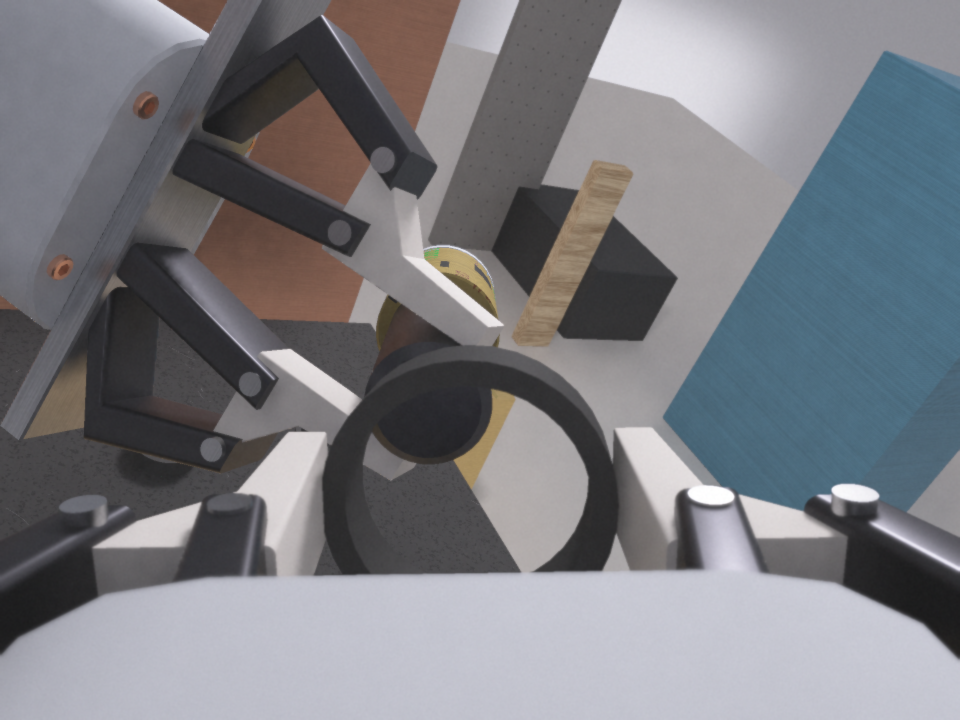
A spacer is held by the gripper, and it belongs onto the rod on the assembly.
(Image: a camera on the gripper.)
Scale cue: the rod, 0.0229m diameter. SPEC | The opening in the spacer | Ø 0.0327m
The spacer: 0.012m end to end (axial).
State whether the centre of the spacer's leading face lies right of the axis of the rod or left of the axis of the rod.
Right

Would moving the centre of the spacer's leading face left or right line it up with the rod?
Left

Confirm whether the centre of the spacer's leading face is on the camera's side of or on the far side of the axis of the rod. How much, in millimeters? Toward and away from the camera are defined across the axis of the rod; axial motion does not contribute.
Far side, 0.9 mm

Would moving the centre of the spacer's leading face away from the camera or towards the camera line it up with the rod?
Towards

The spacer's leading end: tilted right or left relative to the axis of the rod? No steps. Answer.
Right

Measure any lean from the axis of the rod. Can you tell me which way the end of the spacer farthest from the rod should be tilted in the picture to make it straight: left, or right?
Right

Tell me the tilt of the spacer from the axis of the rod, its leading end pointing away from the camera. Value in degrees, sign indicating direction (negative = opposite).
4

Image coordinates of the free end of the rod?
(427, 407)

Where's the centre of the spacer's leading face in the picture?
(474, 479)

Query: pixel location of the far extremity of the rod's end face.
(425, 458)

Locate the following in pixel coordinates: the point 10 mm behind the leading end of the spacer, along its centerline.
(468, 502)

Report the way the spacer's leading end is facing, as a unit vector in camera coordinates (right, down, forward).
[0.07, -0.19, 0.98]

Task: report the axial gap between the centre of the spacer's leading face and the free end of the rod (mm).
29.5 mm

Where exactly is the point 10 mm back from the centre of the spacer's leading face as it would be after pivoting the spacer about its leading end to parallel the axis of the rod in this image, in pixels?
(475, 507)

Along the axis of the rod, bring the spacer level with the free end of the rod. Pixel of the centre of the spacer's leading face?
(473, 415)

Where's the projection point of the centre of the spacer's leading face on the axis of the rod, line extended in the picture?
(419, 470)
